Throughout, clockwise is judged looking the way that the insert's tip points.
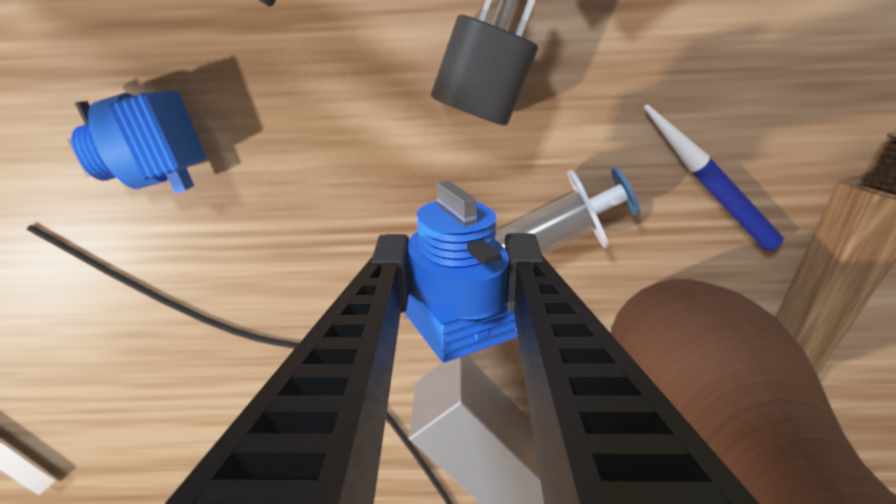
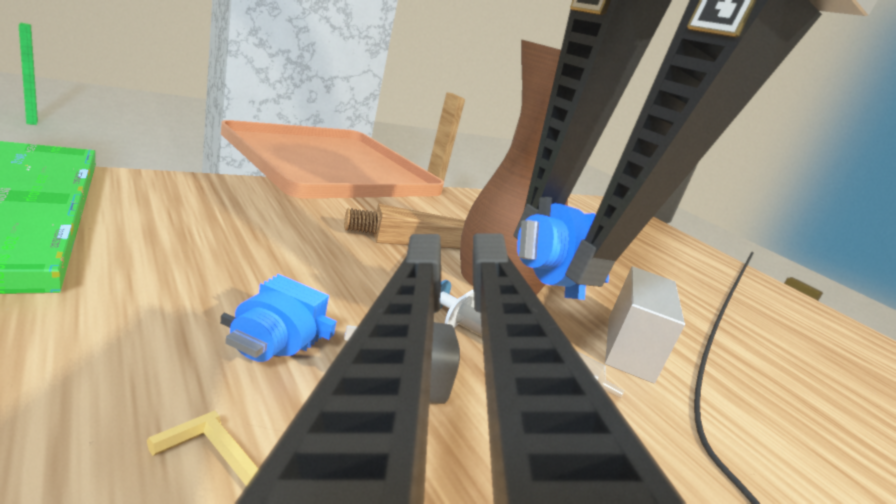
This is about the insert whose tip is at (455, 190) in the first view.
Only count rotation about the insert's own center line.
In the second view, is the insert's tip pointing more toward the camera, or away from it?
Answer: toward
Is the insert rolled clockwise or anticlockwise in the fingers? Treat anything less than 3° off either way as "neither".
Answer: clockwise
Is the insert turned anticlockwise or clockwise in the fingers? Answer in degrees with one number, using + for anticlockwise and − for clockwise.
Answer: -28
